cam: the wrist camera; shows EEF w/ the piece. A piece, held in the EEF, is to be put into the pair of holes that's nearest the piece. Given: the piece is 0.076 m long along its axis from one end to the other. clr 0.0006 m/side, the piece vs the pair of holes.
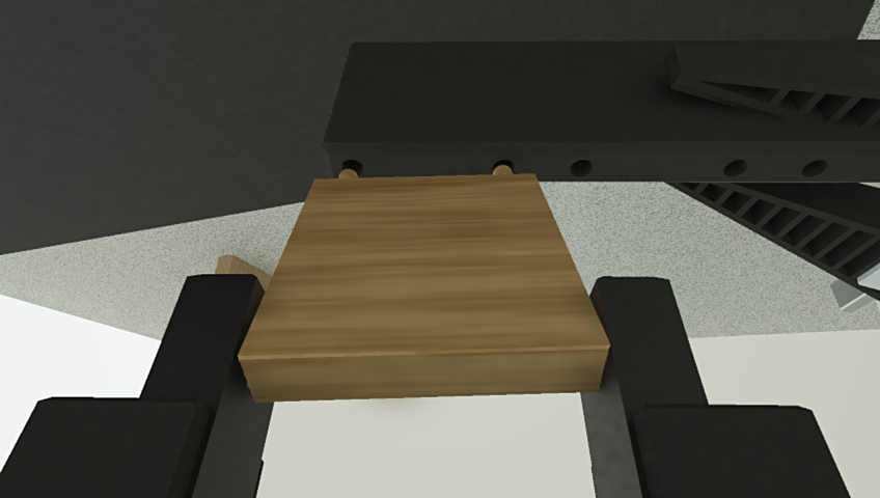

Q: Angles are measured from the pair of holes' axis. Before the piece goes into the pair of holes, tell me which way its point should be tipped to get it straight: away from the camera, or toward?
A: Toward

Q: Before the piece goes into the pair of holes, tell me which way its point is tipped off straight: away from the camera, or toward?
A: Away
